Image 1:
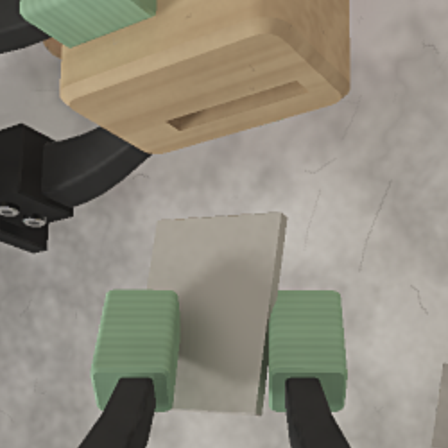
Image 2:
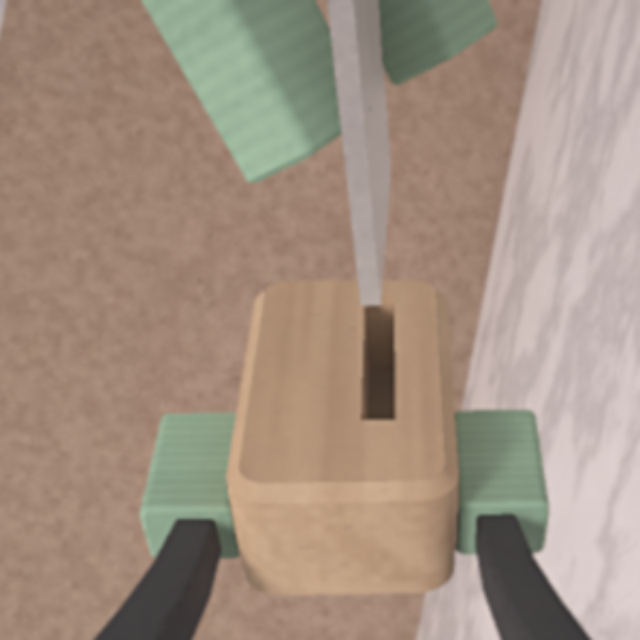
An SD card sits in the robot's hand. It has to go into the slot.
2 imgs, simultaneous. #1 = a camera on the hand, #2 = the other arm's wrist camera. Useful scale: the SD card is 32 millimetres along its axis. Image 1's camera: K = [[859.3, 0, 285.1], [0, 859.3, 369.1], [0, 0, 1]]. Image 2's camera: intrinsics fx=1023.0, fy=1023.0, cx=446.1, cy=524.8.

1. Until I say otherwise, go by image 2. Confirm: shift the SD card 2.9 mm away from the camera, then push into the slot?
No. Swing the SD card's rear end 2° right and 7° away from the camera, pivoting on its leading end. Twist it 3° counterclockwise, as seen from its rear end. Then make that move, and guide it straight in.
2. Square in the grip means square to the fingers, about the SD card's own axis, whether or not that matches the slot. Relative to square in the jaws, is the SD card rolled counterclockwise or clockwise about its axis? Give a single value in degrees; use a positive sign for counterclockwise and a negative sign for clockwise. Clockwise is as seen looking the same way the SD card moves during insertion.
+29
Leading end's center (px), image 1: (220, 218)
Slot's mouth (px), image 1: (234, 107)
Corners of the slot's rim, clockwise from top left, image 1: (165, 121), (296, 80), (309, 91), (179, 131)
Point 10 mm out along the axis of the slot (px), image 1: (234, 163)
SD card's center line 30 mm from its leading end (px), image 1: (194, 398)
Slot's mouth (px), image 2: (379, 354)
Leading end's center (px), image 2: (376, 235)
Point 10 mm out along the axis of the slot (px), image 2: (376, 287)
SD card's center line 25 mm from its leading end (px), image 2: (357, 14)
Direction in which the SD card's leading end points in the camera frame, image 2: [0.02, 0.60, 0.80]
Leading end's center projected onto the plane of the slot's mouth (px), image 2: (381, 368)
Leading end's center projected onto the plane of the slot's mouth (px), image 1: (221, 112)
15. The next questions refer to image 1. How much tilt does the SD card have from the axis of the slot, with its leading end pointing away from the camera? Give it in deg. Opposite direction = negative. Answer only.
-2
